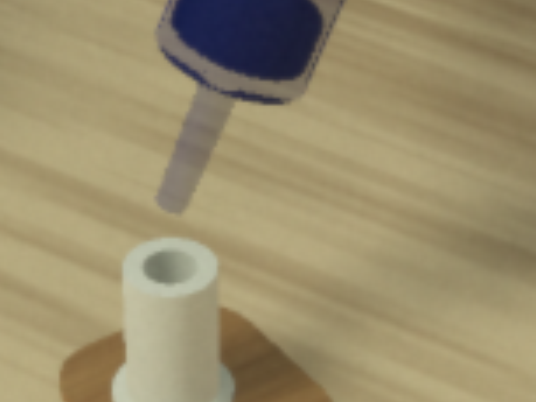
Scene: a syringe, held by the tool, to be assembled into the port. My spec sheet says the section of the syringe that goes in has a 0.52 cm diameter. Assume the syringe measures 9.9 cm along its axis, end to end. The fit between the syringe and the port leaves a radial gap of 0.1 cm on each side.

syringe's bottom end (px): (170, 204)
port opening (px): (170, 266)
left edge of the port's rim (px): (142, 267)
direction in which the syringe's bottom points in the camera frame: [-0.33, 0.76, 0.56]
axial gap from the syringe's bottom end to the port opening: 3 mm
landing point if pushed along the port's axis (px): (170, 222)
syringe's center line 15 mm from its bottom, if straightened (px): (168, 109)
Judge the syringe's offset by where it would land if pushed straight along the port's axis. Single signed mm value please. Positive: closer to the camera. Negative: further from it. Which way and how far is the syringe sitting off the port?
-9
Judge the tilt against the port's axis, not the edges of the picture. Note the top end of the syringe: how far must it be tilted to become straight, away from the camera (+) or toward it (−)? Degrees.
-6°
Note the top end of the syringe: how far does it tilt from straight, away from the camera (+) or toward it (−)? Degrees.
6°
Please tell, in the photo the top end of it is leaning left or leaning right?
right
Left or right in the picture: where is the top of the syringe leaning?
Right
